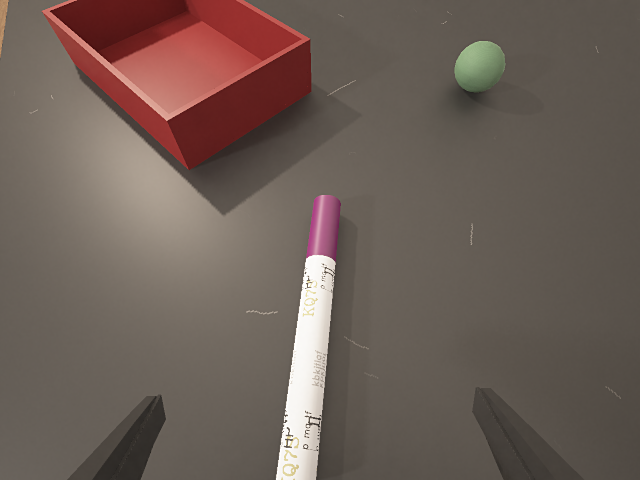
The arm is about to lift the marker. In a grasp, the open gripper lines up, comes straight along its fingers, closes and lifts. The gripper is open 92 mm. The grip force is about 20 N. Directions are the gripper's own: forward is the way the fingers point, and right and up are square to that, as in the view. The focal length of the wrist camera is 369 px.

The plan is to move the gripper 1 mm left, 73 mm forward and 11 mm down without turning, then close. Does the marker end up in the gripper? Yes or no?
Yes

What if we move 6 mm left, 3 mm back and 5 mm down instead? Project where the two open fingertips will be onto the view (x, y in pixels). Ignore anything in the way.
(140, 429) and (454, 421)

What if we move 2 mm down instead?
(164, 410) and (473, 403)

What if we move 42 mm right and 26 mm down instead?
(307, 467) and (593, 460)

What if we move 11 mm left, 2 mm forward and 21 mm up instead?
(117, 344) and (442, 337)
